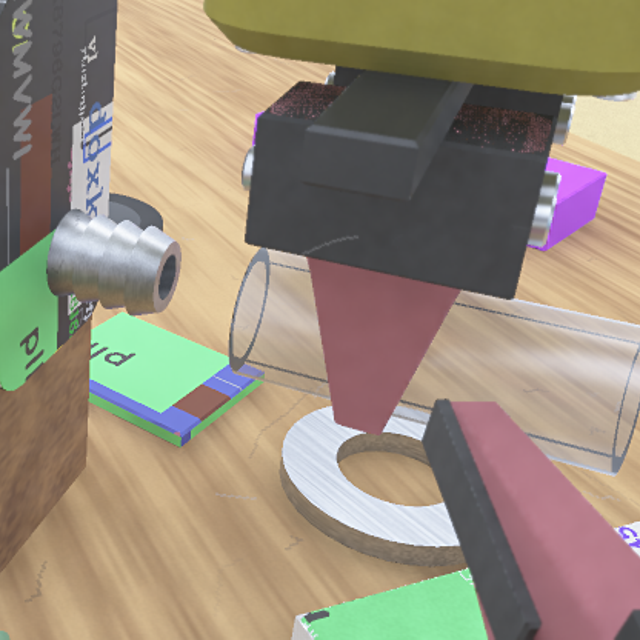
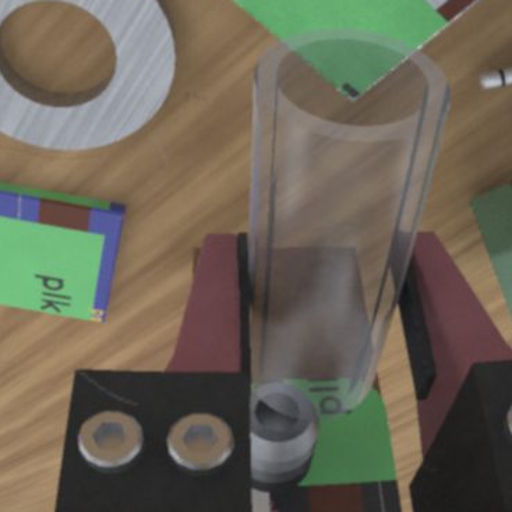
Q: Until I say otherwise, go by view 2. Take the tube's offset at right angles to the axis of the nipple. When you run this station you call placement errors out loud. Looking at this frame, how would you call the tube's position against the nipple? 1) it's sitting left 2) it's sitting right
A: 2

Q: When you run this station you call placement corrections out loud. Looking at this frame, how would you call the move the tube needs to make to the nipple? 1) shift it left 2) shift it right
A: 1

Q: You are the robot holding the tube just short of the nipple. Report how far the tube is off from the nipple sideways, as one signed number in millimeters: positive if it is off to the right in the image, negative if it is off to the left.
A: +4.3 mm
